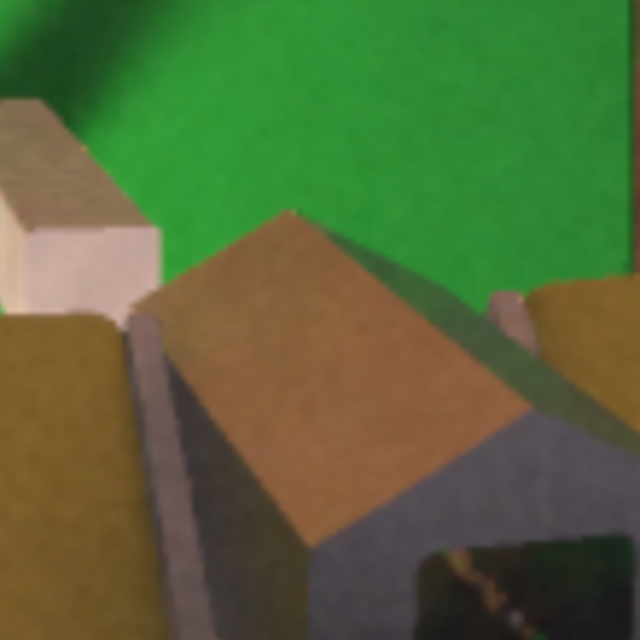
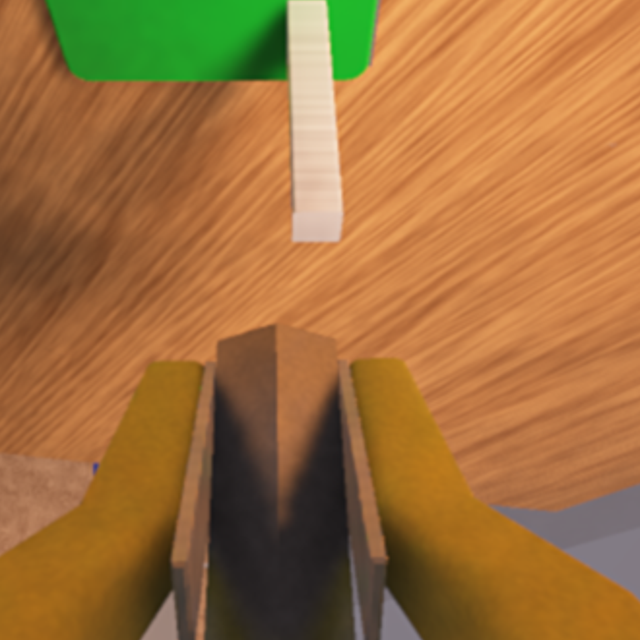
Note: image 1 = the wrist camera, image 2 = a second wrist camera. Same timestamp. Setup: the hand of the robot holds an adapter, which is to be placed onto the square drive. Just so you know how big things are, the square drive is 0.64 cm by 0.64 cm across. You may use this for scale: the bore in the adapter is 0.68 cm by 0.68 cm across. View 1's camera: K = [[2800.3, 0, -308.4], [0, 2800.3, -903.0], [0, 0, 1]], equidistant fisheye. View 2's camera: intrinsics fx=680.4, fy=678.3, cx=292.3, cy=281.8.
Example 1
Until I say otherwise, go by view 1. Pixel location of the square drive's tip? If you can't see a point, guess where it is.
(92, 293)
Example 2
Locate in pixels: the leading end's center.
(285, 383)
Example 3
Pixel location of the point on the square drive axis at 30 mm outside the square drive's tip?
(206, 455)
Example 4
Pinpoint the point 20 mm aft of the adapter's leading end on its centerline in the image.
(404, 515)
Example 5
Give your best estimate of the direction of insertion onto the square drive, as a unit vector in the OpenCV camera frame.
[0.00, 0.21, 0.98]
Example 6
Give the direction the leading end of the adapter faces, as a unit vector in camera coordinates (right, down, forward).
[0.00, 0.21, 0.98]
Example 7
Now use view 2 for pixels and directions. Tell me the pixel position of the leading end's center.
(276, 353)
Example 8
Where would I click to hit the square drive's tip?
(316, 227)
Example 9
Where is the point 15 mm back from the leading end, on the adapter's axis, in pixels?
(278, 484)
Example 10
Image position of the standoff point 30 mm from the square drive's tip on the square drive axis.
(328, 451)
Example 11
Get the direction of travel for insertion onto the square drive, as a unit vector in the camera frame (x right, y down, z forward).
[-0.02, -0.84, 0.55]
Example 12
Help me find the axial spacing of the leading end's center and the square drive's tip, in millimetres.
18.5
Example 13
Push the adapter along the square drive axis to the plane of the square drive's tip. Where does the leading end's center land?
(275, 226)
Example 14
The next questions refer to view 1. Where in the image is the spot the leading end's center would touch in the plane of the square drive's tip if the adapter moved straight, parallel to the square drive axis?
(205, 293)
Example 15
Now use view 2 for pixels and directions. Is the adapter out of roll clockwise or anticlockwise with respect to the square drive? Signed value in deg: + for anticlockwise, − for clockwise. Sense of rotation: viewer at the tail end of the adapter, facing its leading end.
0
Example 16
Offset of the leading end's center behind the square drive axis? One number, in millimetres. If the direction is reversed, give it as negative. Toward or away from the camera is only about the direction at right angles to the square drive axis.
-0.5
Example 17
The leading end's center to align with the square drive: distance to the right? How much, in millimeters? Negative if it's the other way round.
+5.4
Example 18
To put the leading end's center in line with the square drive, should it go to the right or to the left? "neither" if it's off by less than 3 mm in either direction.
Right
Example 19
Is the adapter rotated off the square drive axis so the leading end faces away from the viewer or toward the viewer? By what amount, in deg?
0 degrees
